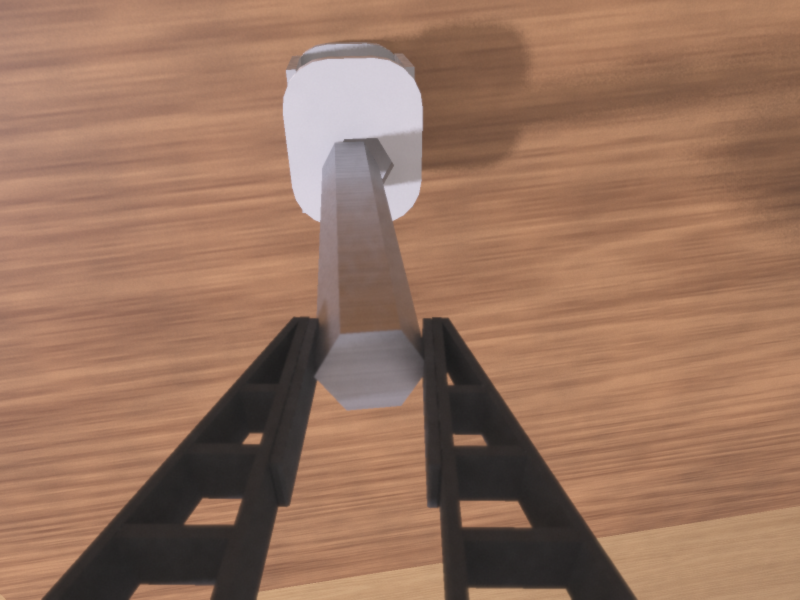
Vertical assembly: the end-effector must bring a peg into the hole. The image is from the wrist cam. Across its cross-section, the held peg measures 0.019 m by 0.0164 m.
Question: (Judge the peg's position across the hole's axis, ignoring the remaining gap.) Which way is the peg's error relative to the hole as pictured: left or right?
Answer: Left
